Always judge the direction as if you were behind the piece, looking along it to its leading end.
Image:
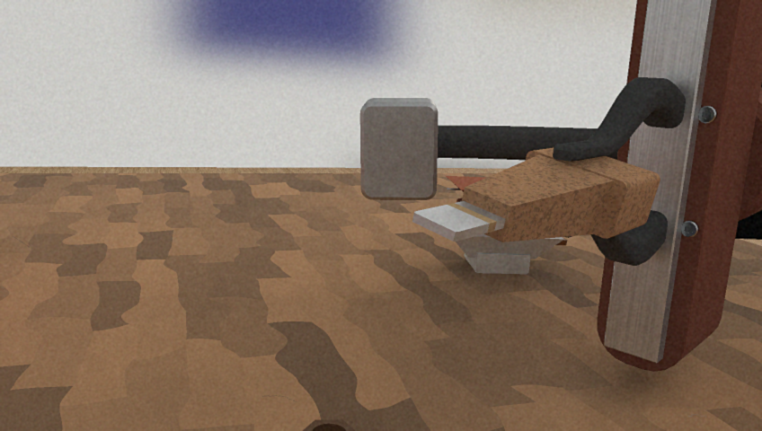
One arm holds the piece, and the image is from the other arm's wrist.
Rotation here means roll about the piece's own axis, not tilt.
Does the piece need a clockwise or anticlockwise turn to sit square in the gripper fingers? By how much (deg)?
clockwise, 10 degrees
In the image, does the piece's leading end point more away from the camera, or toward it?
toward
